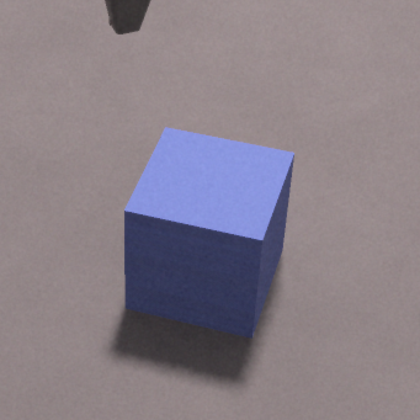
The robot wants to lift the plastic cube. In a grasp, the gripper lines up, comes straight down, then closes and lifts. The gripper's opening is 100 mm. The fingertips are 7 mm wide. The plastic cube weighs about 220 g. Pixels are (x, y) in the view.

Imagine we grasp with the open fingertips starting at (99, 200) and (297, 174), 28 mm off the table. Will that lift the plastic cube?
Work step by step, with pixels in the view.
Way in: clear.
The fingers overlap it by 35 mm from their tips.
They meet a corner or a slope.
That's too steep for friction to hold.
Answer: No
